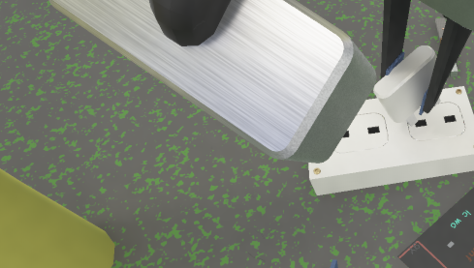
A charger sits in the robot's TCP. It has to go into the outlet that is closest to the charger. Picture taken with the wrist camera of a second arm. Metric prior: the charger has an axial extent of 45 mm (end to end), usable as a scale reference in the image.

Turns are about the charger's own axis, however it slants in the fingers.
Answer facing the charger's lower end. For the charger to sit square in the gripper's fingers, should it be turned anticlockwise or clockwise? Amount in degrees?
Clockwise, 17°
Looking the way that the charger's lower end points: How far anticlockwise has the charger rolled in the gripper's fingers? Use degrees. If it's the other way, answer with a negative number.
-17
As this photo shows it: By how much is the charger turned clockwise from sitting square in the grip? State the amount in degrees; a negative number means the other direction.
17
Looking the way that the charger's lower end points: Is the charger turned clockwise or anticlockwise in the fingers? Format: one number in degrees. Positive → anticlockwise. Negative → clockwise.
-17
